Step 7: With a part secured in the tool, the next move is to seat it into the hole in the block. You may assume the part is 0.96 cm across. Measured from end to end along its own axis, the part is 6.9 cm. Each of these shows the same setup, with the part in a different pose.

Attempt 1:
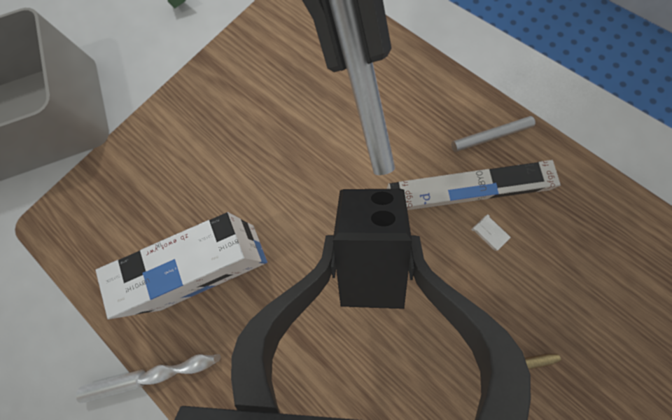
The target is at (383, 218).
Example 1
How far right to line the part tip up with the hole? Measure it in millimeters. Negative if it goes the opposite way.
0.2
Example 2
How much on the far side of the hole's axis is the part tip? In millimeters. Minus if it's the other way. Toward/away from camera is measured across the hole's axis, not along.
3.0
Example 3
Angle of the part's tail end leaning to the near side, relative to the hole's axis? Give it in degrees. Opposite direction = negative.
-5
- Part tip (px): (384, 169)
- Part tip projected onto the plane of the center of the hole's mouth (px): (382, 214)

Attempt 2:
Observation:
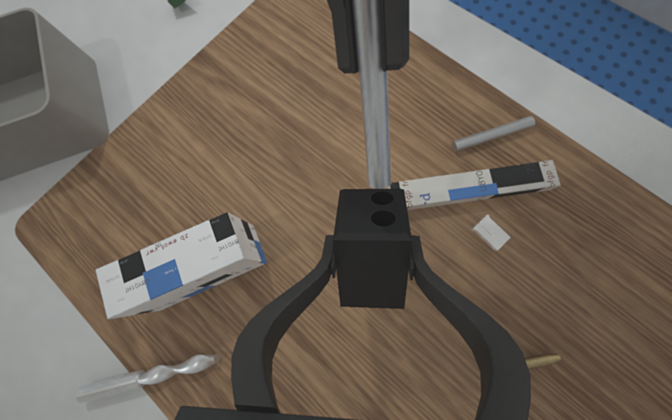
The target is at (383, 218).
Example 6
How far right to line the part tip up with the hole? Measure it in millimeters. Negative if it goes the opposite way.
1.8
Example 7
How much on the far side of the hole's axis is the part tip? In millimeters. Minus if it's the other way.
-5.8
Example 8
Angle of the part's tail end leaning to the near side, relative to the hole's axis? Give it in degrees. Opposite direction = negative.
-6
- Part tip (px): (379, 183)
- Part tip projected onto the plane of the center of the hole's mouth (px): (379, 226)

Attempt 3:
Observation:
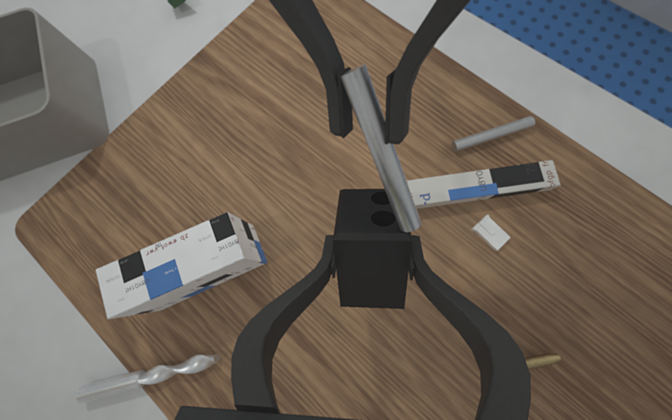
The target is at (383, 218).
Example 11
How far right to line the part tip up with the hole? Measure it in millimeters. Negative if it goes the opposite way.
-12.5
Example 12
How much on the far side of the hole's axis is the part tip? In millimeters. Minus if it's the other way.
-5.7
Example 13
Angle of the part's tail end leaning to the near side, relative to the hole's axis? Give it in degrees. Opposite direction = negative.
-5
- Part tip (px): (410, 225)
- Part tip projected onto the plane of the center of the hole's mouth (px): (410, 228)

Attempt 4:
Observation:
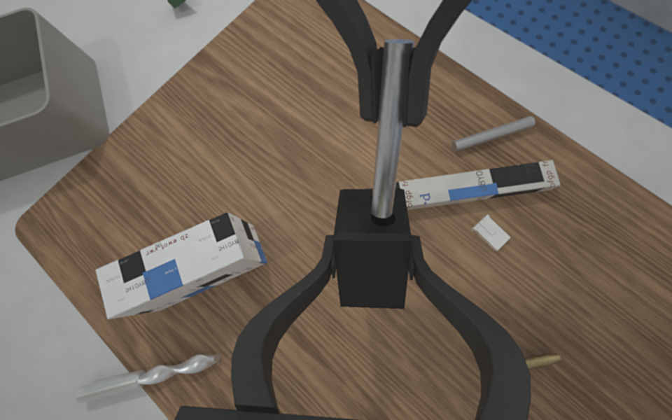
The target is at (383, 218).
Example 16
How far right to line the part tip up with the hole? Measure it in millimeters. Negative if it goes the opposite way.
0.8
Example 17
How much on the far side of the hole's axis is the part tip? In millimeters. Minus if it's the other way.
-1.6
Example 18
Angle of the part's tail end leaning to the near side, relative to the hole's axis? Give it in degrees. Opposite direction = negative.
-3
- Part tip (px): (381, 211)
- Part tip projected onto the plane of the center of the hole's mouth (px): (381, 220)
